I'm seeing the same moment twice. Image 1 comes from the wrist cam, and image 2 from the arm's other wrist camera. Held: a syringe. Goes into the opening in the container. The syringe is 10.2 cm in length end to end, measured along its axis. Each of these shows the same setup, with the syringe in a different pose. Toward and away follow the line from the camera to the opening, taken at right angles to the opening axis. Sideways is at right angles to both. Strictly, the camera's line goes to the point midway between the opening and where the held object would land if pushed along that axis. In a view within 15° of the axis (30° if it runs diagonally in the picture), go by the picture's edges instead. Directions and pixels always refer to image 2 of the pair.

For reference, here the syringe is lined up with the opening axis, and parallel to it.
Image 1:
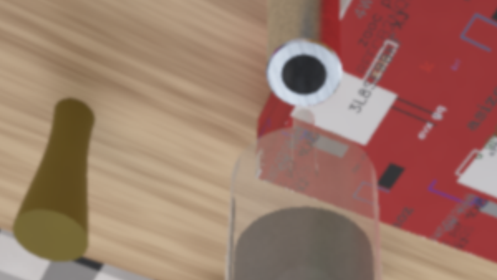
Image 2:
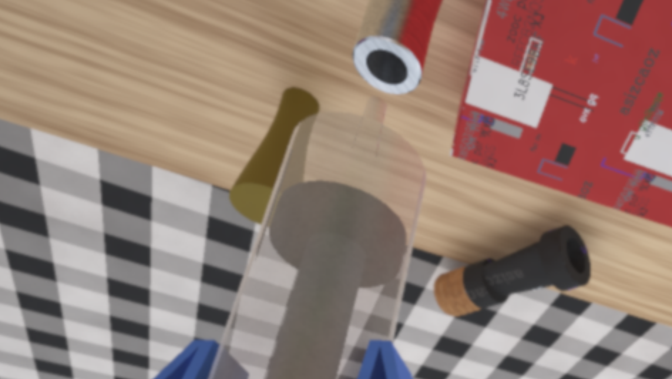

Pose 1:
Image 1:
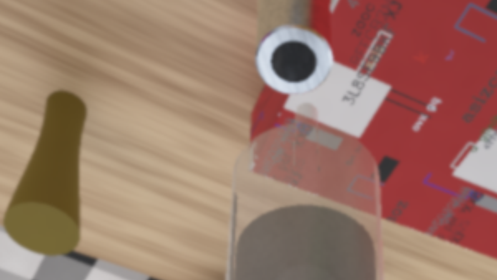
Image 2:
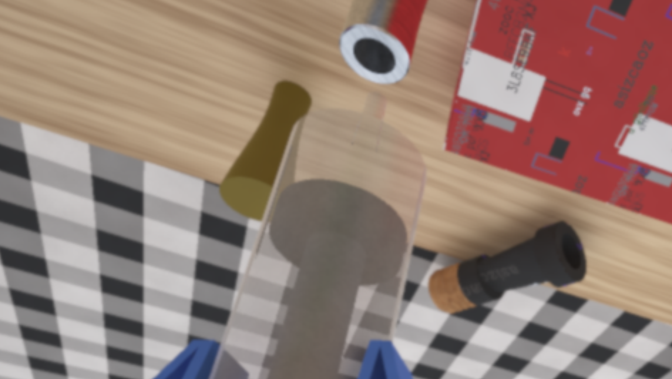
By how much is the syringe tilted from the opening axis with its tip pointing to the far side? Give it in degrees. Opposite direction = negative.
-1
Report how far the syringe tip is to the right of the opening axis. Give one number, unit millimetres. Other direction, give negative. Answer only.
+2.5
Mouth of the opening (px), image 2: (374, 56)

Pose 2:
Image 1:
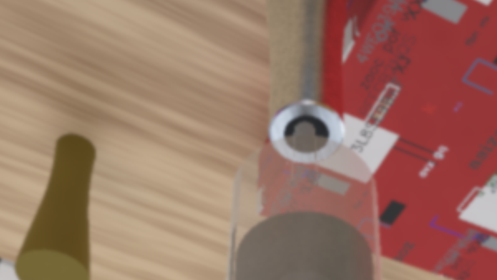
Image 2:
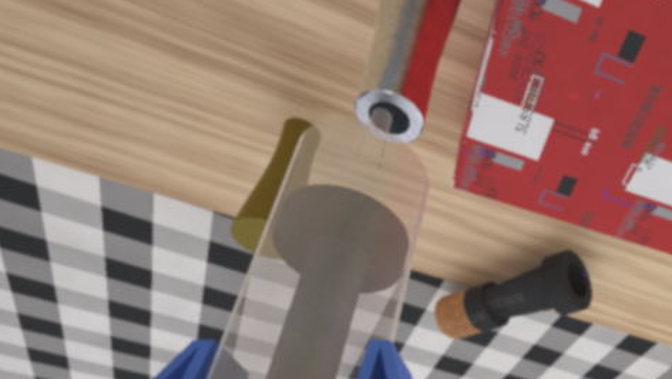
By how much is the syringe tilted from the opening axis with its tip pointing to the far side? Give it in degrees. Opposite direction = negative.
+2
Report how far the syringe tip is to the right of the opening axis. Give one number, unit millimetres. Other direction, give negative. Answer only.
-1.4
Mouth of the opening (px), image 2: (389, 118)

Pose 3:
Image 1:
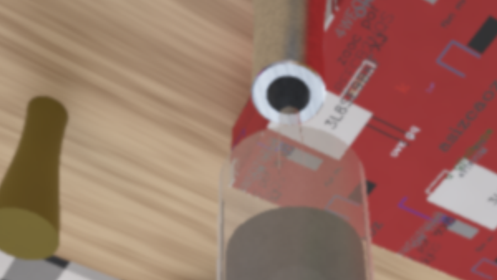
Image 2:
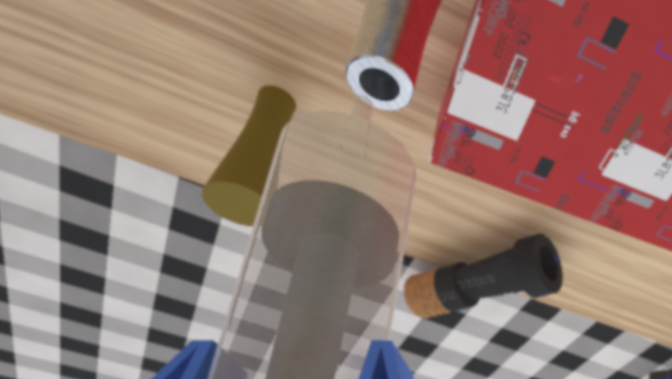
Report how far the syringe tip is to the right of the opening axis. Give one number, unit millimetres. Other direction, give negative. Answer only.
-1.9
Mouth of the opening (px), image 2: (379, 84)
